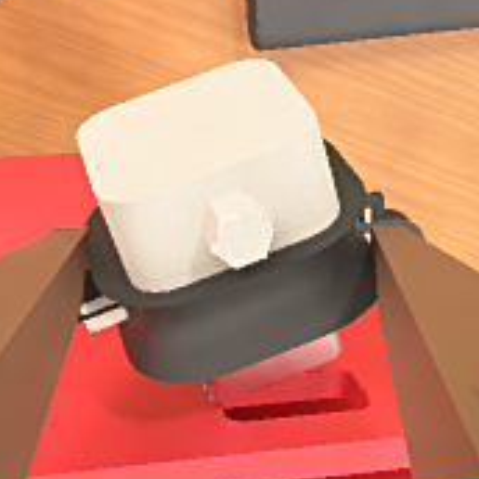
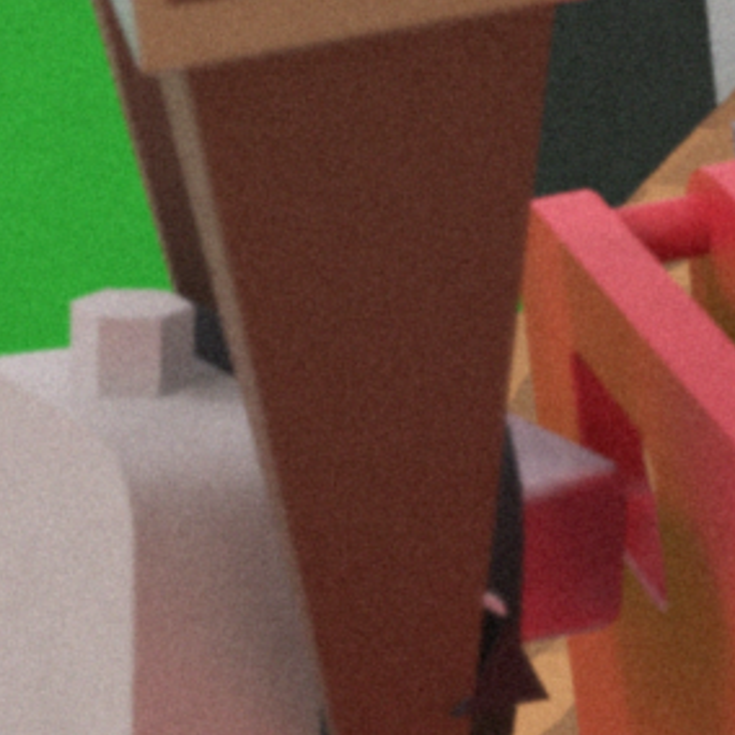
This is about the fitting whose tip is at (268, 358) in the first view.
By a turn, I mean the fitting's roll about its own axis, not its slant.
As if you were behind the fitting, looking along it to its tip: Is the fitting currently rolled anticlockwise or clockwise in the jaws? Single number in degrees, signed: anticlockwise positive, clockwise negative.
+16.2
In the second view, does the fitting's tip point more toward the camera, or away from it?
Away
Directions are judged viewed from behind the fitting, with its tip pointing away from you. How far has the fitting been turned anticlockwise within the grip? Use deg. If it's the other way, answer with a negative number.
+16.2
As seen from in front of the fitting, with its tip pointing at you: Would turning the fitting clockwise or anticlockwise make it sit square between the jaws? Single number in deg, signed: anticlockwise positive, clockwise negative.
+16.2
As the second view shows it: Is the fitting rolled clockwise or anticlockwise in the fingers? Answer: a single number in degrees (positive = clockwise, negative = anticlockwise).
-16.2
